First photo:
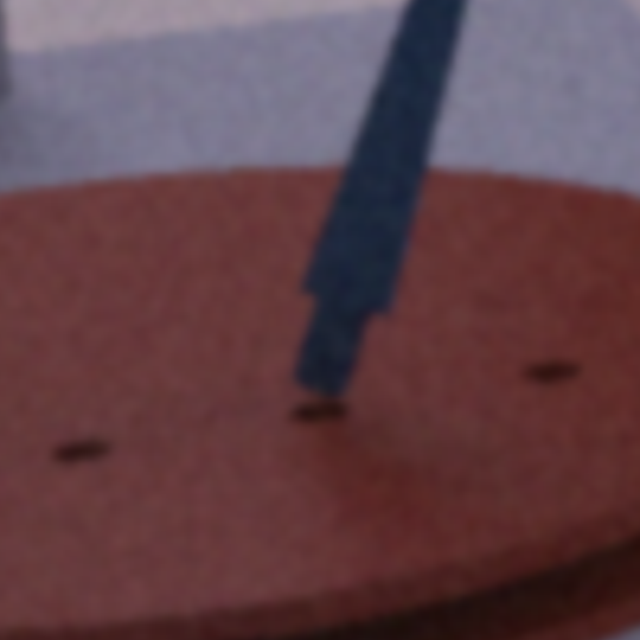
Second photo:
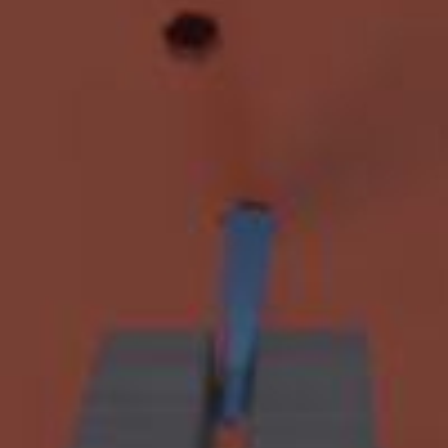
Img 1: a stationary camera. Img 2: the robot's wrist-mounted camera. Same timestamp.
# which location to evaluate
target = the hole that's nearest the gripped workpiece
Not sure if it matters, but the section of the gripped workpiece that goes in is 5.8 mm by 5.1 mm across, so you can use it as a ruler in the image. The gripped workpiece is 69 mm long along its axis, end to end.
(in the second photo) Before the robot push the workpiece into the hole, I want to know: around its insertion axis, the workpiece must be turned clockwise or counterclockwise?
Counterclockwise

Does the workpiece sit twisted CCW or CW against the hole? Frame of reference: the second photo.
It sits twisted 21° CW.

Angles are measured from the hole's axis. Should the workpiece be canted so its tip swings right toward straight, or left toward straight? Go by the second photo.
Left

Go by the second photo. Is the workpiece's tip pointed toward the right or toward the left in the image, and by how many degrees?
Toward the right, 2°

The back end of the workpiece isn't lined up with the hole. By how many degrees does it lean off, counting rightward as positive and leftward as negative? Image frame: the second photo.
-2°

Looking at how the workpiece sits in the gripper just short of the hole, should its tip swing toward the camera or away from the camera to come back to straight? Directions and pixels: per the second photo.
Its tip should swing 21° toward the camera.
